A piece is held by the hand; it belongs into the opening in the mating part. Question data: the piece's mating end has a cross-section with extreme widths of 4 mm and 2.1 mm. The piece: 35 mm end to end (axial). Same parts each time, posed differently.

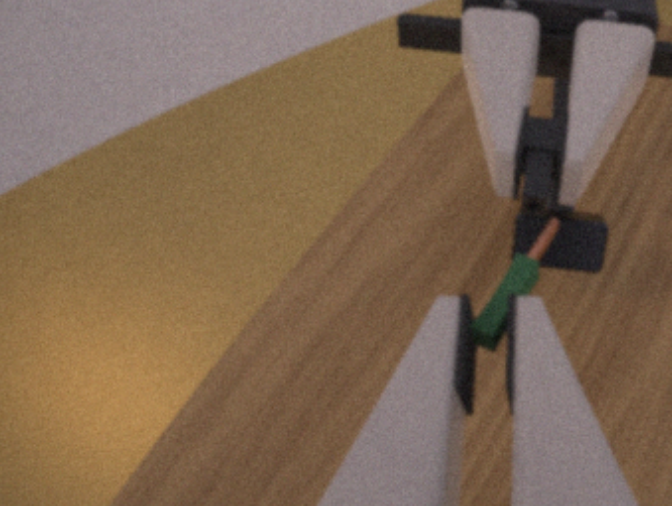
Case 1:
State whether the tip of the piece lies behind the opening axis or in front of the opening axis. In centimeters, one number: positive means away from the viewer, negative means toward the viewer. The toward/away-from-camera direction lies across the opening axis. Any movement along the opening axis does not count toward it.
+0.01
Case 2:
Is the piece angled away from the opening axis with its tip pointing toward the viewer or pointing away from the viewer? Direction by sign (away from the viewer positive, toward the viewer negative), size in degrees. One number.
+1
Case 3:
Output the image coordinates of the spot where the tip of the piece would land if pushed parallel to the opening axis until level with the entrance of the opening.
(555, 209)

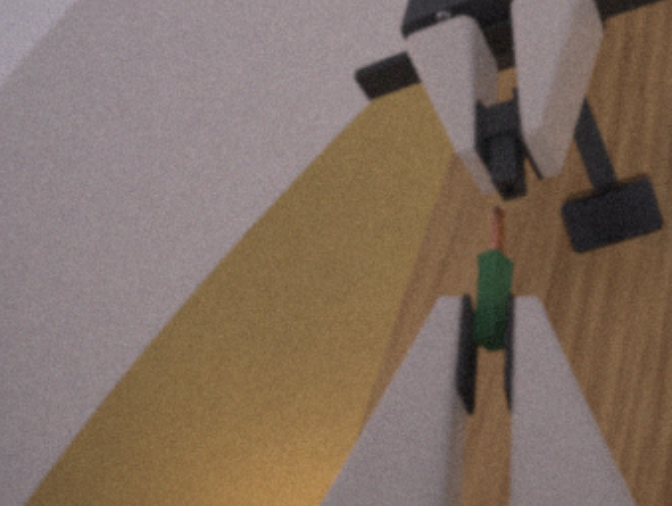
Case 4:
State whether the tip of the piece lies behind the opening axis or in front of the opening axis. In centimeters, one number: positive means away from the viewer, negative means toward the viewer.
+0.43
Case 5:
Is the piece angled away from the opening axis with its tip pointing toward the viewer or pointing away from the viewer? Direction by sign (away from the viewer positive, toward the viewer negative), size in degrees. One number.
-1
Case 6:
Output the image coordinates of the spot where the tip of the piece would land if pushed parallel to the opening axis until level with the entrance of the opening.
(498, 202)

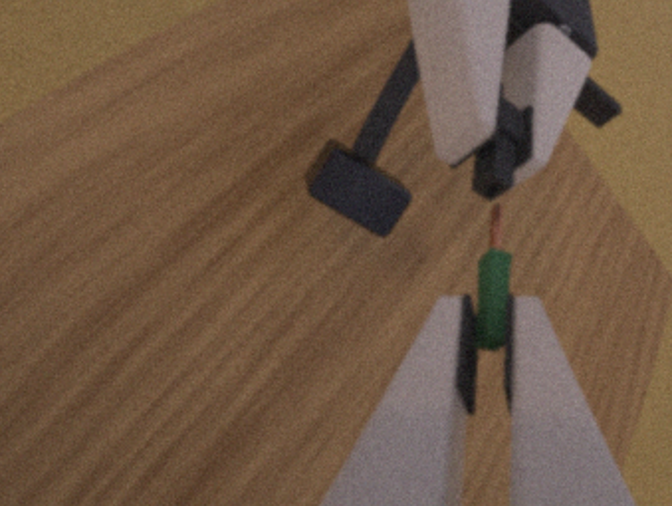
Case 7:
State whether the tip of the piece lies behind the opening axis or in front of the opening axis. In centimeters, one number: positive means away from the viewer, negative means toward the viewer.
+0.49
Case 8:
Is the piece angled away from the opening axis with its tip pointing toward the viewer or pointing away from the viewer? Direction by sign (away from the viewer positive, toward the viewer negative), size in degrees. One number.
-2
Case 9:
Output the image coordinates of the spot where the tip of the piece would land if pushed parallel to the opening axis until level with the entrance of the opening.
(497, 203)
